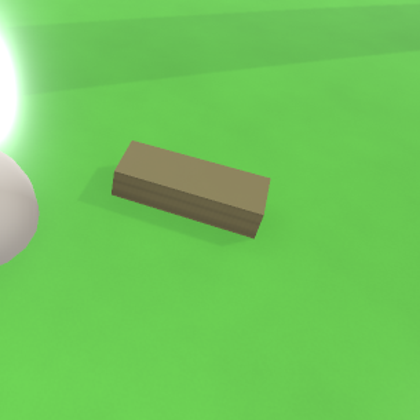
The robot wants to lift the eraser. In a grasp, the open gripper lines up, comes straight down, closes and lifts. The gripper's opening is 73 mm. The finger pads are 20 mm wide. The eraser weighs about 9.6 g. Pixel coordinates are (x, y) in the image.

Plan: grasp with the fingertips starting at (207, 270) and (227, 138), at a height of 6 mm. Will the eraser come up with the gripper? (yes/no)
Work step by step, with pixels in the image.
Way in: clear.
The fingers overlap it by 5 mm from their tips.
Width at the pads: 21 mm
Once gripped, the pads press on it head-on.
Weight: about 9.6 g
Center of mass: (189, 186), 10 mm horizontally from the middle of where it's gripped
The pads can hold that.
Answer: yes
